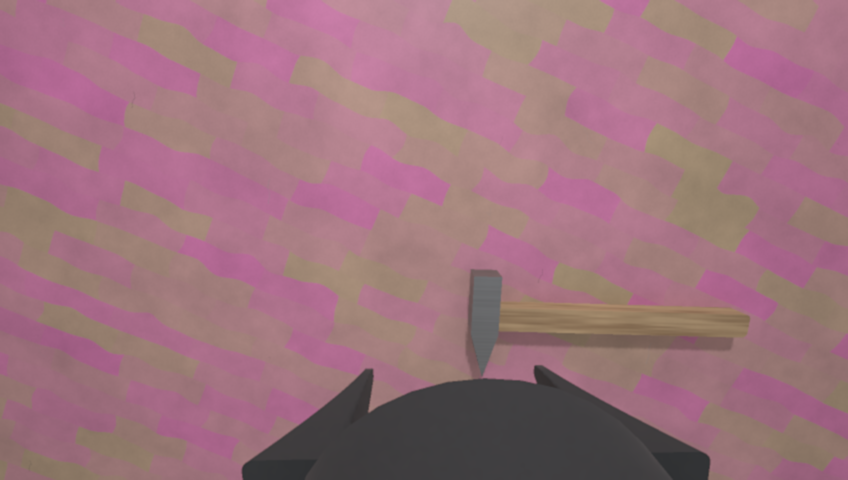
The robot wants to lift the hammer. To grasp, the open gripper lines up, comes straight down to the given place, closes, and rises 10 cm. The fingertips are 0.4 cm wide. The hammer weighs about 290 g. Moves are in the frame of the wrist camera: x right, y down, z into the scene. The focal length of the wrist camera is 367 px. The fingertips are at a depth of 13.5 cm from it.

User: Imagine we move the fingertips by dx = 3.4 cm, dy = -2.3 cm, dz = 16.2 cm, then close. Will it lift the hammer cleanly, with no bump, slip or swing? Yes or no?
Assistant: Yes

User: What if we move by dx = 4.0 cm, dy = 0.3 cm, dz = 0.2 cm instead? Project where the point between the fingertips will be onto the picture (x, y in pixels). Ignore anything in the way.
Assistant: (559, 378)

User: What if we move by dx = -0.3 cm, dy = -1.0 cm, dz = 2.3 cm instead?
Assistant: (443, 329)

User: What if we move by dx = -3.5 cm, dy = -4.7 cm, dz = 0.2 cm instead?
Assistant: (358, 245)

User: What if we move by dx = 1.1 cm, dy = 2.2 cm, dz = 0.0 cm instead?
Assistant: (482, 429)

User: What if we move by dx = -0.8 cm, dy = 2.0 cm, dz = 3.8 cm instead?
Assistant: (429, 386)

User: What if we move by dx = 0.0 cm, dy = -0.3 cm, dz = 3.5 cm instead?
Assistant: (447, 337)

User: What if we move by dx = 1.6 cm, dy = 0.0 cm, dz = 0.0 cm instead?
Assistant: (496, 371)
